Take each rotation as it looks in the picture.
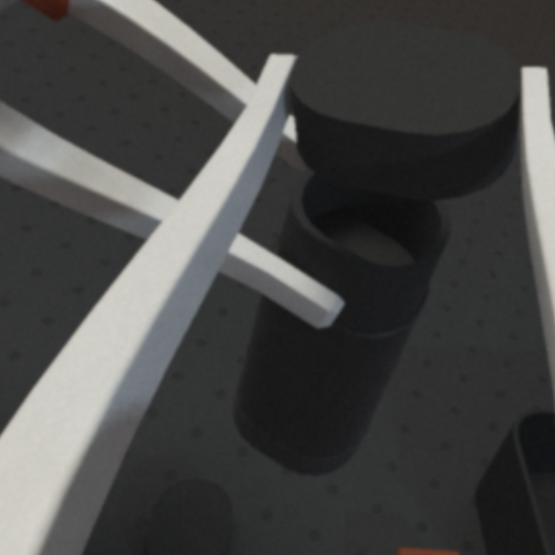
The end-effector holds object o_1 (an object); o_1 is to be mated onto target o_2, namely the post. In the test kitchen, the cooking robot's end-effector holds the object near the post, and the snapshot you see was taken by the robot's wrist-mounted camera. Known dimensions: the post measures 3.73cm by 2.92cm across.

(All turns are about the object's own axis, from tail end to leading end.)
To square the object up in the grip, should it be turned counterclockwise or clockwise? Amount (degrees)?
Counterclockwise, 13°
